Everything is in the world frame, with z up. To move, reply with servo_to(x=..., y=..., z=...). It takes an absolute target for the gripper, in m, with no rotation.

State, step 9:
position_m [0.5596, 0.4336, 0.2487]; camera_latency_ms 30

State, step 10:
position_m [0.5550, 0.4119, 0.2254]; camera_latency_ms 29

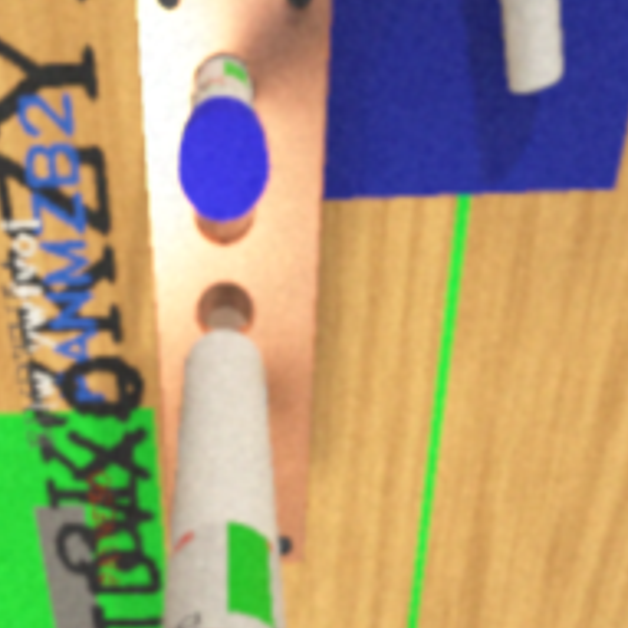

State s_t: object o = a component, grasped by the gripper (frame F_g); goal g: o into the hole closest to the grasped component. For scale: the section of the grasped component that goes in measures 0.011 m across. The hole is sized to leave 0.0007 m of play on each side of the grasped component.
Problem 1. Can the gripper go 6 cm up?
servo_to(x=0.5550, y=0.4119, z=0.2854)
